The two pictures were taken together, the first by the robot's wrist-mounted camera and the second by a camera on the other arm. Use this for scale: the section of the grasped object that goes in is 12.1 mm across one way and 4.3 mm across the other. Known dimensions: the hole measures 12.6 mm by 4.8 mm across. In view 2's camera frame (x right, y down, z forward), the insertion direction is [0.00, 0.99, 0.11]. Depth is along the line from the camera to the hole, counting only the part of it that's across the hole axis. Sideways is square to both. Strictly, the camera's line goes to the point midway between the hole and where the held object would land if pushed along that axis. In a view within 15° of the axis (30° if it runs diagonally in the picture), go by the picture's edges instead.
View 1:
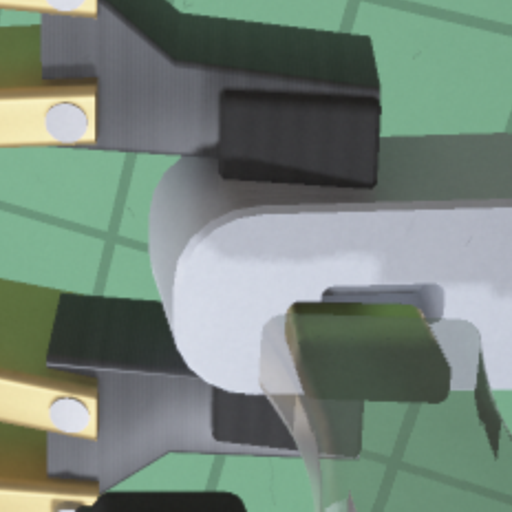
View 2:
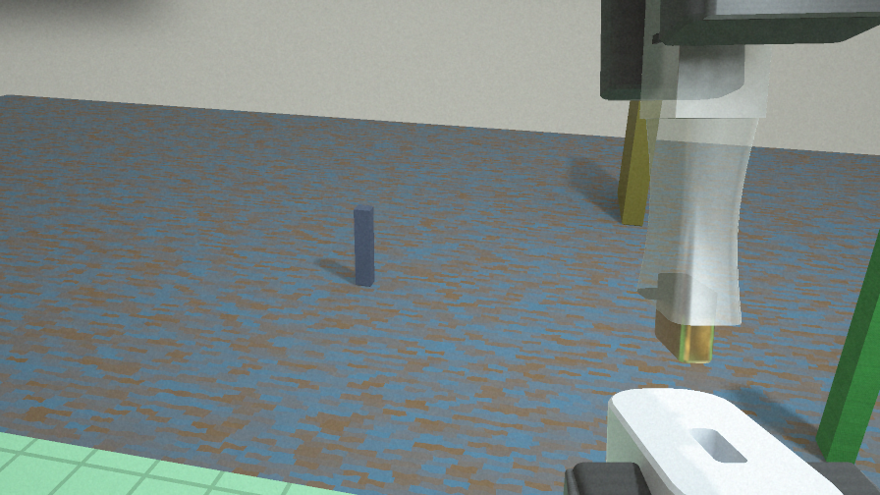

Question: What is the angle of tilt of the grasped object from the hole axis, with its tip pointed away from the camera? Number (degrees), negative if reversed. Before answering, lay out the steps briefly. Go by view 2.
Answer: Tip at (681, 348)
30 mm back along its center line: (696, 124)
If it were straight, that would be at (691, 124)
The difference has a component of 0.9 px towards the camera
At about 0.5 px/mm, that's 0.9 / 0.5 = 1.8 mm
Its tail end leans asin(1.8 / 30) = 3° that way, so its tip points away from the camera
Final answer: 3

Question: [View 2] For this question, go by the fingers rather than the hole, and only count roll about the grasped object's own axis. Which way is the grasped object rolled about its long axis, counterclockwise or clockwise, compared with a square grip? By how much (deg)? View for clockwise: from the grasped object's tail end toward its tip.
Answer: Counterclockwise, 3°

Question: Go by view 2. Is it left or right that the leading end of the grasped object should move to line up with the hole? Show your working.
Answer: Tip at (681, 348), hole at (715, 444)
Gap along the axis ≈ 17.4 mm
Pushed straight in, it lands at (676, 470)
Its miss has a component of 38.4 px left
Scale that way ≈ 7.47 px/mm
Offset = 38.4 / 7.47 = 5.1 mm
Final answer: Right

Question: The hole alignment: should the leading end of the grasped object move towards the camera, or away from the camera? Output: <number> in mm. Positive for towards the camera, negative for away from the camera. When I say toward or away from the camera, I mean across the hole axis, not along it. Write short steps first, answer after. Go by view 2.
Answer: View 2: tip at (681, 348), hole at (715, 444)
View 1: tip at (352, 322), hole at (382, 305)
Let g be the gap along the axis, d the offset away from view 2's camera, and s the offset to the right in view 2
s ≈ -5.1 mm
In view 2 it looks 11.9 mm out along the axis: 0.93 g + 0.37 d + 0.01 s = 11.9
In view 1 it looks -3.1 mm across the axis (right is positive): 0.63 d - 0.78 s = -3.1
Solving: g = 17.3 mm, d = -11.2 mm
Final answer: -11.2

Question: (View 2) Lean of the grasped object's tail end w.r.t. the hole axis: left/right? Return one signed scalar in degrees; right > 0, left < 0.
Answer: 1

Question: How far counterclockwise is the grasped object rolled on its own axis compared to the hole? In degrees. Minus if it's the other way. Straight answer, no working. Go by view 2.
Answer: -1

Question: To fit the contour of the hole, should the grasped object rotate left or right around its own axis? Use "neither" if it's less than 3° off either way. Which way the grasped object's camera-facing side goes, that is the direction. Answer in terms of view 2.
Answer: neither

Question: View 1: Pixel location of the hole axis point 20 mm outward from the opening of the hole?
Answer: (451, 422)

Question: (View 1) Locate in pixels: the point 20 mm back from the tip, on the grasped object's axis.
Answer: (410, 460)

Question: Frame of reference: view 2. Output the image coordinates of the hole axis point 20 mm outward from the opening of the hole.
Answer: (722, 315)

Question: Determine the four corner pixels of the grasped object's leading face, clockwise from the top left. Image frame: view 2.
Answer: (653, 334), (682, 334), (713, 363), (681, 363)

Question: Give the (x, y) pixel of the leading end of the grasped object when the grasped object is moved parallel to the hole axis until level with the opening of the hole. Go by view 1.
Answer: (301, 229)
